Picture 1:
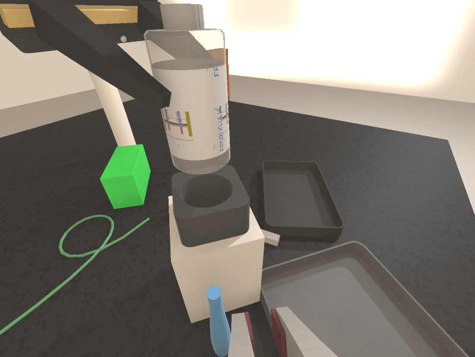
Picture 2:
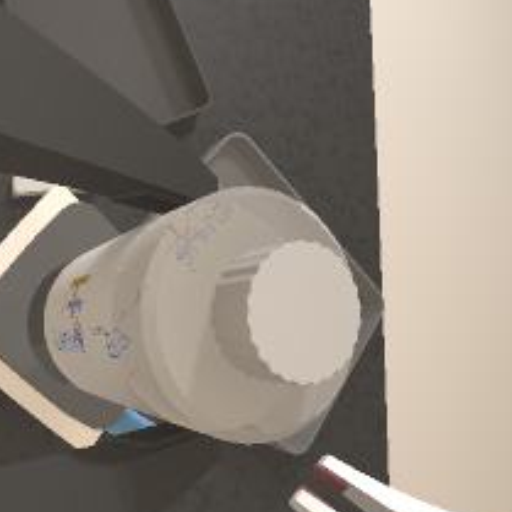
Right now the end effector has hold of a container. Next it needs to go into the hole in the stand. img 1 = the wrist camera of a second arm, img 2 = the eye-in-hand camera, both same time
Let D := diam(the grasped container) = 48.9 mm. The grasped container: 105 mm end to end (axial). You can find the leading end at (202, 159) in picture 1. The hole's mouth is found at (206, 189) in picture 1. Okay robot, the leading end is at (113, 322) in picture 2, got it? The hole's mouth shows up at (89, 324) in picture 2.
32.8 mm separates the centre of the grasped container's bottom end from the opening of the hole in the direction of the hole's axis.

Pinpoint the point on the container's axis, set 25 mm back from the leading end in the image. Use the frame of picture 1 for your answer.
(198, 132)
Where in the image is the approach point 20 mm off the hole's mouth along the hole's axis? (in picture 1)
(204, 172)
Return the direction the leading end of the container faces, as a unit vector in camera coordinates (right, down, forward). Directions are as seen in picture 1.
[0.01, 0.81, 0.58]
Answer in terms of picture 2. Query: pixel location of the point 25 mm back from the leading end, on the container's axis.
(139, 320)
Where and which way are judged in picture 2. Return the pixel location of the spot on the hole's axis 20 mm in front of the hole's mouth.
(104, 323)
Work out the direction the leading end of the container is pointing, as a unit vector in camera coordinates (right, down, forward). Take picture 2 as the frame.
[-0.71, 0.03, 0.71]
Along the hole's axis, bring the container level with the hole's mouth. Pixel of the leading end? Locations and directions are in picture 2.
(88, 324)
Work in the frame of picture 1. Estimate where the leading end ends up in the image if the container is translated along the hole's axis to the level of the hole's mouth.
(206, 189)
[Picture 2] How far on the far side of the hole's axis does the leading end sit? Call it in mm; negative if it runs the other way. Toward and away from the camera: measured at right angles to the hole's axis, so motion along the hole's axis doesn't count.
-0.6
